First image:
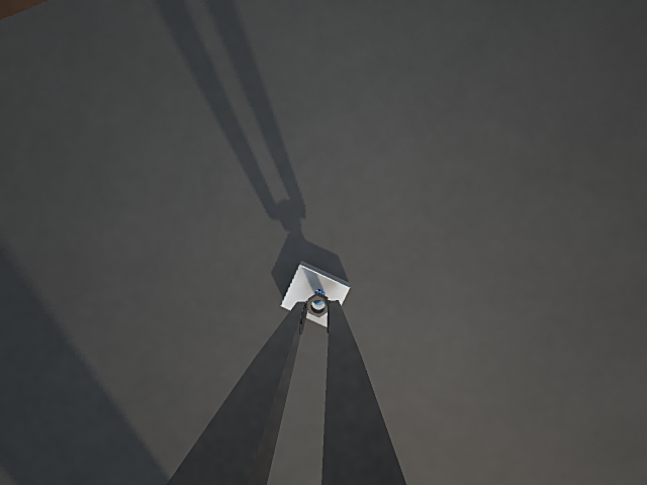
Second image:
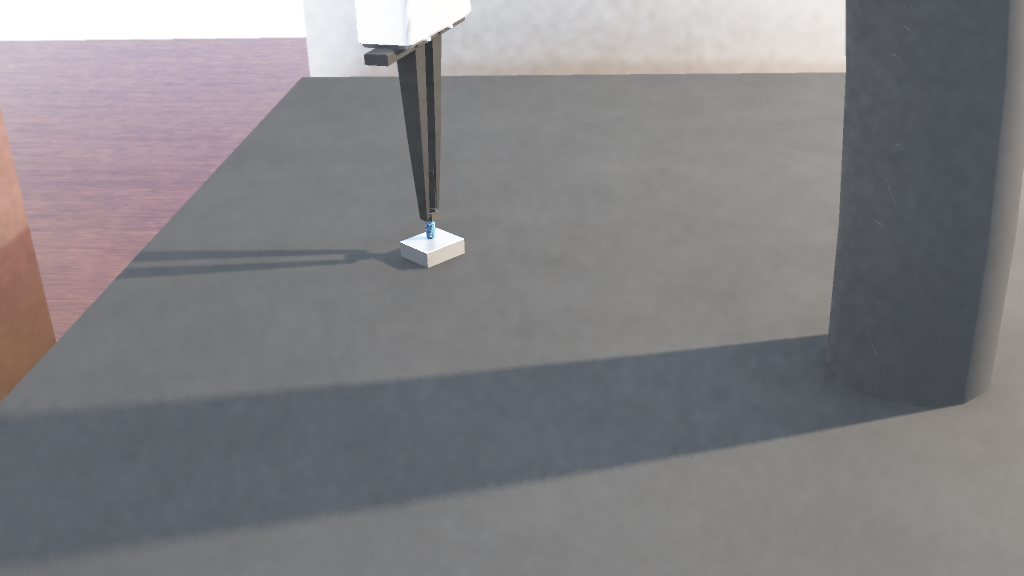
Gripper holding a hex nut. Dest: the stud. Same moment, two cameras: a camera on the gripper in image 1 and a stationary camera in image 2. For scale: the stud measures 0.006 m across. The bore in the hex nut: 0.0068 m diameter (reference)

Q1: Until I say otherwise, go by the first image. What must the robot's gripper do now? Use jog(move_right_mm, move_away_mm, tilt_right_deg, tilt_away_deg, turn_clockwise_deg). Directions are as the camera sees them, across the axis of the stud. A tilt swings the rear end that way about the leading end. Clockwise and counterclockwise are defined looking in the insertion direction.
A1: jog(-0.1, -0.3, 0, 0, 0)
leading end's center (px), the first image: (318, 303)
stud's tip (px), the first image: (318, 300)
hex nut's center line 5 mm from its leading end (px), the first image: (318, 306)
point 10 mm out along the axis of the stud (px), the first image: (317, 308)
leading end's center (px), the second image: (430, 218)
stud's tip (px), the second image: (430, 222)
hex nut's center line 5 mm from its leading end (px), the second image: (429, 211)
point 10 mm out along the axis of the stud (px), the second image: (429, 206)
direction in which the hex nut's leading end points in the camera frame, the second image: [0.03, 0.90, 0.43]
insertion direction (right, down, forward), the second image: [0.02, 0.90, 0.43]
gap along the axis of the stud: 2 mm
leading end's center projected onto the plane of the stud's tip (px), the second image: (430, 222)
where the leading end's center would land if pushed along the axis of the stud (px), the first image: (318, 301)
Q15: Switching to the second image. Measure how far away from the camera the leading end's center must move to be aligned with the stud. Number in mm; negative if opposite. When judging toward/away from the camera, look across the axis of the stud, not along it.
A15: 0
